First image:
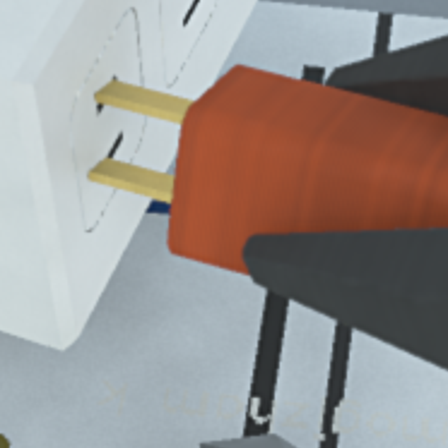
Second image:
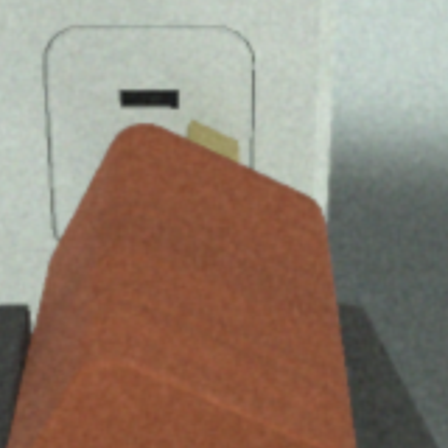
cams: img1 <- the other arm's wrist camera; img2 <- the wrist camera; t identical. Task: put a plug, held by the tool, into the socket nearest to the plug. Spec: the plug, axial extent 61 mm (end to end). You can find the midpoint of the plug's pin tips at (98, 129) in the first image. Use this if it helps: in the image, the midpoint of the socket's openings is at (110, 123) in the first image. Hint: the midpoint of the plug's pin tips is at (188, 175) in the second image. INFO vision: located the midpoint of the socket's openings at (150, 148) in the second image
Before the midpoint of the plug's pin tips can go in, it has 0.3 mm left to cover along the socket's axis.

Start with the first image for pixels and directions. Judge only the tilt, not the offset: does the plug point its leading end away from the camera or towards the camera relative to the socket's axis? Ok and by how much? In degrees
1° away
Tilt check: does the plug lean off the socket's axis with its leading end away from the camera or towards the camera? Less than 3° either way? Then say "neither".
neither
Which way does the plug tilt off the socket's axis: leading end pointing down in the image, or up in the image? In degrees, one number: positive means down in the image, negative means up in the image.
1
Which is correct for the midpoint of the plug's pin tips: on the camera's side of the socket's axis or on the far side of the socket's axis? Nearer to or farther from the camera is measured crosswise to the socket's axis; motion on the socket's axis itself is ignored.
camera's side
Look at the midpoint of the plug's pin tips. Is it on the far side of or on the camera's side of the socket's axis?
camera's side
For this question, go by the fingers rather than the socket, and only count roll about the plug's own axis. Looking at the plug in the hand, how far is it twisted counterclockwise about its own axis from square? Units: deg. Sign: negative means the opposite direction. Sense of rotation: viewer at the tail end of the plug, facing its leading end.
-27
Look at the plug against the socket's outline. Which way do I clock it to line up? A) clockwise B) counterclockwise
B
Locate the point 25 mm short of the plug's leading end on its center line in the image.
(253, 171)
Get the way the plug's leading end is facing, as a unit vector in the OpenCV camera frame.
[-0.94, -0.29, 0.20]
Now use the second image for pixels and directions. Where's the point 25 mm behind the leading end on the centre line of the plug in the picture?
(182, 282)
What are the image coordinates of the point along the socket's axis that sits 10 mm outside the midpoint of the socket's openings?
(147, 184)
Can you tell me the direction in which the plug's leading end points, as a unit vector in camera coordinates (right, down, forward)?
[0.02, -0.48, 0.88]
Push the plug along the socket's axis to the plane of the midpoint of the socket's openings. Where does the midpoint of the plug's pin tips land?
(188, 174)
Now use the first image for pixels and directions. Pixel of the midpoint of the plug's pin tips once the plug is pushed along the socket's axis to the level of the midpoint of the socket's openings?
(96, 128)
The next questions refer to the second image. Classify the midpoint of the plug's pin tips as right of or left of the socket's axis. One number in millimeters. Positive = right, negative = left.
5
